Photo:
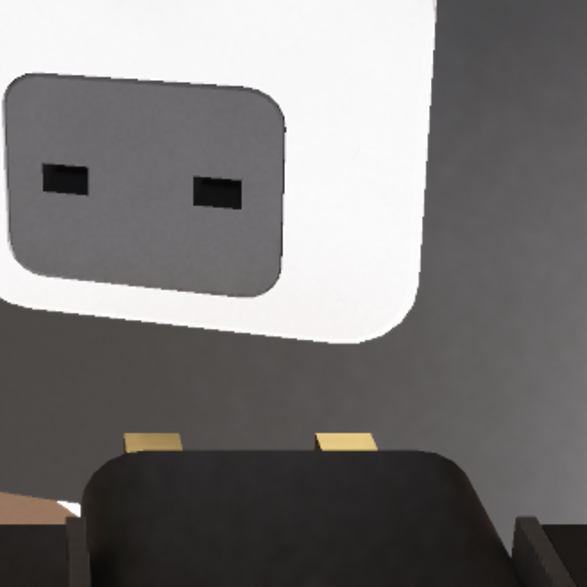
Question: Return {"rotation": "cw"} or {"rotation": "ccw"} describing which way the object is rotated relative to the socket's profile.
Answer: {"rotation": "cw"}

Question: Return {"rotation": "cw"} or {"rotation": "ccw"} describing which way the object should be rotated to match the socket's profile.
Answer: {"rotation": "ccw"}

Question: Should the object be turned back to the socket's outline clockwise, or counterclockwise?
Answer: counterclockwise

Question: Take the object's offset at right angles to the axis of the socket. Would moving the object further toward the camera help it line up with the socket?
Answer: Yes

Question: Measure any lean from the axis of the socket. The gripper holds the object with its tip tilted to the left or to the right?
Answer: The tip is tilted to the left.

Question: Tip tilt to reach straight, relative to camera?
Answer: 8° toward the camera.

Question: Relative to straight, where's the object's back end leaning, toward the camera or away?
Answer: It's leaning toward the camera.

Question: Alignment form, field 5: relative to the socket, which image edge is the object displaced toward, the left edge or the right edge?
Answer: Right edge

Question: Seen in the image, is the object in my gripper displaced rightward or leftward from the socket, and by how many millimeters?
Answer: Rightward, 23.4 mm
